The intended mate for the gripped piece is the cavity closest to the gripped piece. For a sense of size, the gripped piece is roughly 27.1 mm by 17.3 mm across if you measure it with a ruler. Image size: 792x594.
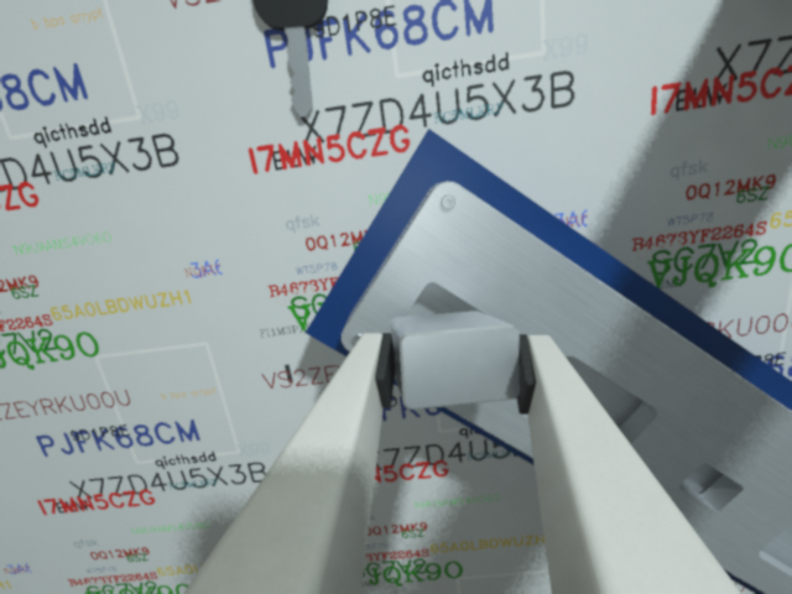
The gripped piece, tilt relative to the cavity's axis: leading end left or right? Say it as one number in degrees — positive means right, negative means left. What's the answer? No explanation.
-10

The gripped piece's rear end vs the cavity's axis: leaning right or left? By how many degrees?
right, 10 degrees

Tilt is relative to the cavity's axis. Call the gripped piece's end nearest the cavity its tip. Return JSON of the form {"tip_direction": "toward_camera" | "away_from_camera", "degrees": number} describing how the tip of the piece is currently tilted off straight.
{"tip_direction": "away_from_camera", "degrees": 9}

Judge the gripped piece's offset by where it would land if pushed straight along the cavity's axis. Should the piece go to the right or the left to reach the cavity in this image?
The right

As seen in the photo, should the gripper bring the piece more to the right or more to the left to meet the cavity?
It should bring it more to the right.

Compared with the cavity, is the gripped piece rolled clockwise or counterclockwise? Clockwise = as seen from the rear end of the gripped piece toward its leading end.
counterclockwise

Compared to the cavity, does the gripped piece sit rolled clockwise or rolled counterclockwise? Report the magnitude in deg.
counterclockwise, 36 degrees

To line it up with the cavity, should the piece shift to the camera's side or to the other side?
the camera's side

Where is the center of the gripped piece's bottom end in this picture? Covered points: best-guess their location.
[437, 343]

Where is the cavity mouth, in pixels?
[451, 327]

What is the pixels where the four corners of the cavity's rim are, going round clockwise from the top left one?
[430, 279], [506, 327], [471, 372], [397, 327]

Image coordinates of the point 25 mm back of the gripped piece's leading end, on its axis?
[460, 366]

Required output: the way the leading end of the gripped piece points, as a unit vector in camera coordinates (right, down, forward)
[-0.10, -0.09, 0.99]

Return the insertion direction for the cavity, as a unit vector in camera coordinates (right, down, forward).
[0.02, -0.27, 0.96]

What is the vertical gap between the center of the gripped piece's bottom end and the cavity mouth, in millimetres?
7.3 mm

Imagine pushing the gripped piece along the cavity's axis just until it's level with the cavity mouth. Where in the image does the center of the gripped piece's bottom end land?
[435, 333]

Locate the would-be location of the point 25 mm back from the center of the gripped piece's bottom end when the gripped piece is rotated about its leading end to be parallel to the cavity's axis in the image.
[446, 386]
